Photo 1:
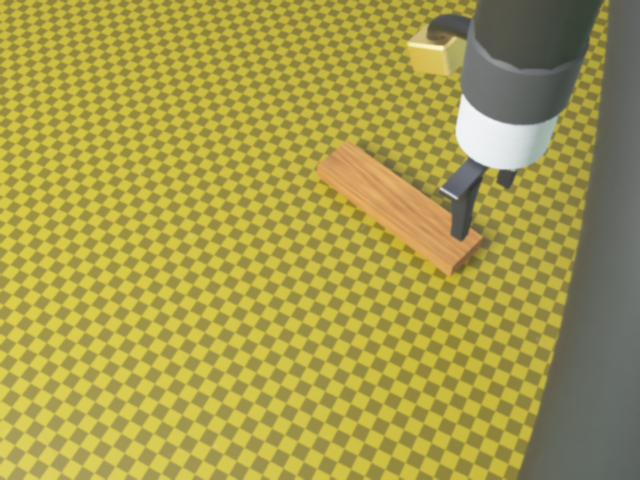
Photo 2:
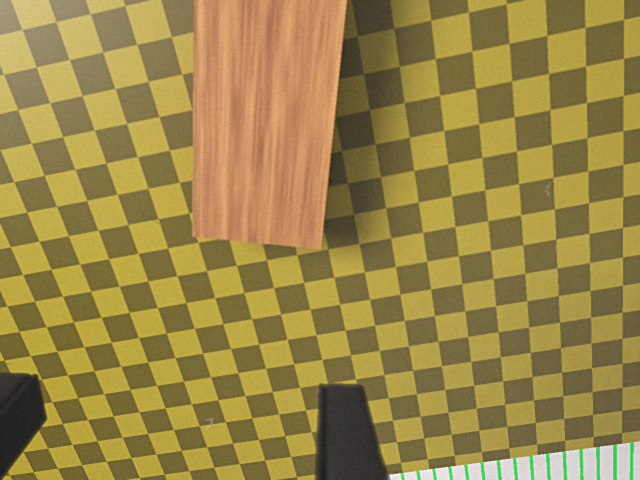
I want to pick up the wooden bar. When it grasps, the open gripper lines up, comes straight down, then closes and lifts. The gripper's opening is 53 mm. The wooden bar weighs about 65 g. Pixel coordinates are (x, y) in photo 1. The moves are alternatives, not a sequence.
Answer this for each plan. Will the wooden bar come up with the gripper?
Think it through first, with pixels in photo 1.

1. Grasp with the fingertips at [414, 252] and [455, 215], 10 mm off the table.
Way in: clear.
The fingers overlap it by 7 mm from their tips.
Width at the pads: 40 mm
Once gripped, the pads press on it head-on.
Weight: about 65 g
Center of mass: [396, 205], 45 mm horizontally from the middle of where it's gripped
The pads can hold that.
Answer: Yes.

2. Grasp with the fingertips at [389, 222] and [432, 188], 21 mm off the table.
Way in: clear.
Between the pads: nothing. They close 4 mm short of it.
Answer: No.

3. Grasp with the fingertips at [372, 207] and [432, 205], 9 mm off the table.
Way in: a finger hits the wooden bar at [434, 205].
Answer: No.

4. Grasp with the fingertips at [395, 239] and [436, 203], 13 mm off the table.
Way in: clear.
The fingers overlap it by 4 mm from their tips.
Width at the pads: 40 mm
Once gripped, the pads press on it head-on.
Weight: about 65 g
Center of mass: [396, 205], 26 mm horizontally from the middle of where it's gripped
The pads can hold that.
Answer: Yes.

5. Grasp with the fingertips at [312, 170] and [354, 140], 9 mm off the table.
Way in: clear.
The fingers overlap it by 8 mm from their tips.
Width at the pads: 40 mm
Once gripped, the pads press on it head-on.
Weight: about 65 g
Center of mass: [396, 205], 78 mm horizontally from the middle of where it's gripped
The pads can hold that.
Answer: Yes.

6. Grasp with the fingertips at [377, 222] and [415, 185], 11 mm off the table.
Way in: clear.
The fingers overlap it by 6 mm from their tips.
Width at the pads: 40 mm
Once gripped, the pads press on it head-on.
Weight: about 65 g
Center of mass: [396, 205], 0 mm horizontally from the middle of where it's gripped
The pads can hold that.
Answer: Yes.
